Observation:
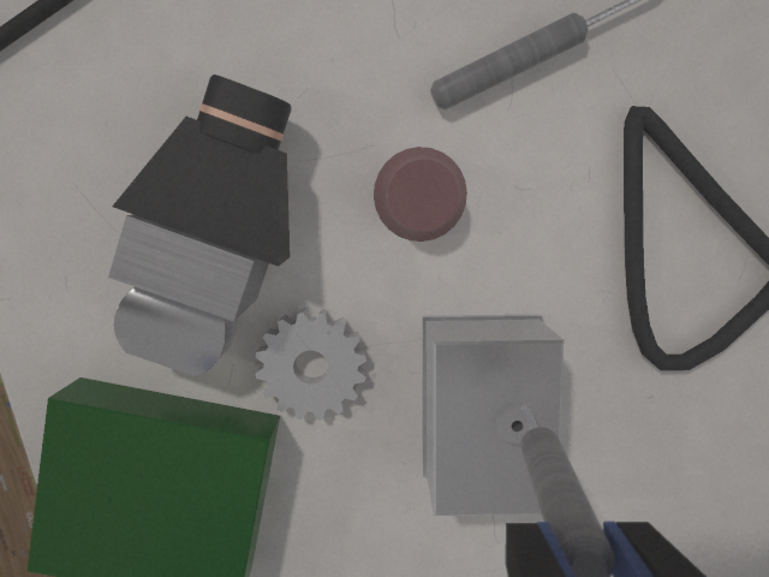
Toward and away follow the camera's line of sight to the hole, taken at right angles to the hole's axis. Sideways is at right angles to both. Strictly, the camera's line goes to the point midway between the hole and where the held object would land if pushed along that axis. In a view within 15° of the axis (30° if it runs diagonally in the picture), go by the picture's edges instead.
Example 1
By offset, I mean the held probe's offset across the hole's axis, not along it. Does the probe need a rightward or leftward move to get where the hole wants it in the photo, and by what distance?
Leftward, 5 mm
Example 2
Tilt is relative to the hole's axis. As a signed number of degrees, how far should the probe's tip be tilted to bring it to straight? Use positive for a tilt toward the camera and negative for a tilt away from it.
+3°
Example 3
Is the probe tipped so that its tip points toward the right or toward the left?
Its tip points toward the right.
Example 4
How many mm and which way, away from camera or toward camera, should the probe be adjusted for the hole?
5 mm away from the camera.
